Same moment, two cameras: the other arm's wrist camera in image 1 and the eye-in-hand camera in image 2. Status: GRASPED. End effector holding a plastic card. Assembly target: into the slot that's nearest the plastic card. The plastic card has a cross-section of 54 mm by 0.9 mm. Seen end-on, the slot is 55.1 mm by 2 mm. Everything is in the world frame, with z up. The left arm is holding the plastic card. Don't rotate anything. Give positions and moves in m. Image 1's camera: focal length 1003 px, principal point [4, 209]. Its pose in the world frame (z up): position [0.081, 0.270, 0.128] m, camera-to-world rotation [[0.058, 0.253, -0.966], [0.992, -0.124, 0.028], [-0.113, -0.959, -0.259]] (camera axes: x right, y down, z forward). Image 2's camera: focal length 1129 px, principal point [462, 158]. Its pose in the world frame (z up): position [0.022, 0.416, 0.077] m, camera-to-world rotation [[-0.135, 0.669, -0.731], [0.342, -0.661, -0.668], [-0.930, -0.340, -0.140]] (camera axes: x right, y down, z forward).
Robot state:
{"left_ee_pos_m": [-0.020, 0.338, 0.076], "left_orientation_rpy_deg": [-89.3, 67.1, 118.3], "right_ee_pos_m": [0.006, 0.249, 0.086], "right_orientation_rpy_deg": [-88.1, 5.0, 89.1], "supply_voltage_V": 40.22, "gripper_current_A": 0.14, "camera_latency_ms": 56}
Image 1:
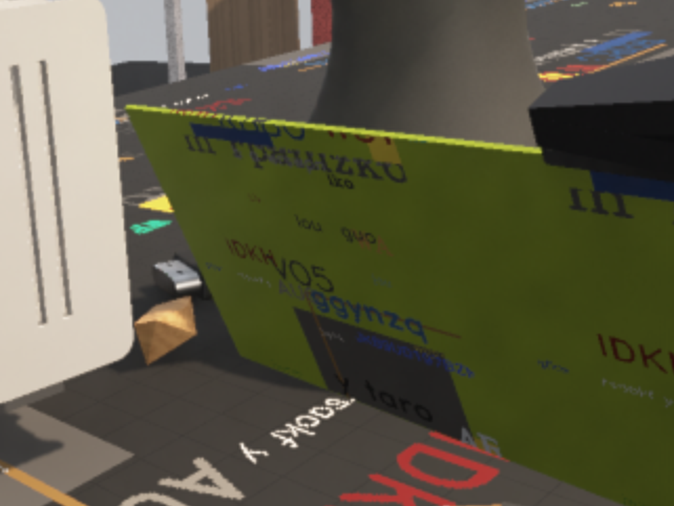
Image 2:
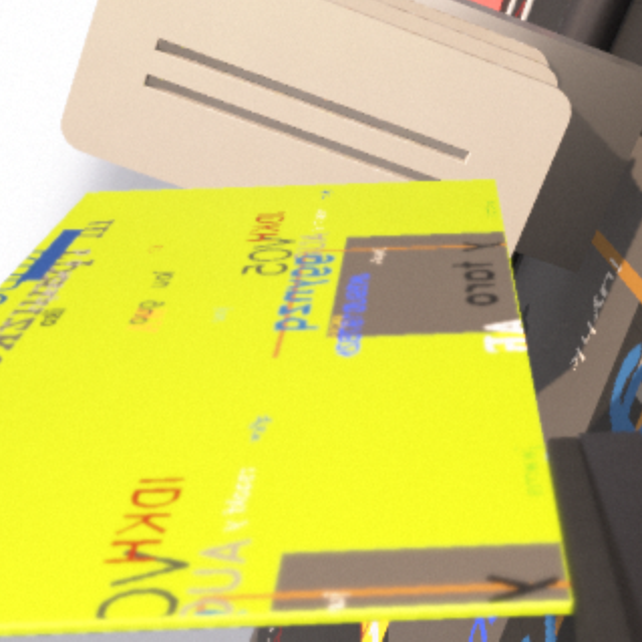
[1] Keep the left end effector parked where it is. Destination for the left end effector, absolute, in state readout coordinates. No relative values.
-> [-0.020, 0.338, 0.076]
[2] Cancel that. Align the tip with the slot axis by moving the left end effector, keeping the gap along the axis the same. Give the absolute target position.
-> [-0.021, 0.339, 0.077]
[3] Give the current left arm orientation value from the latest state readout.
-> [-89.3, 67.1, 118.3]
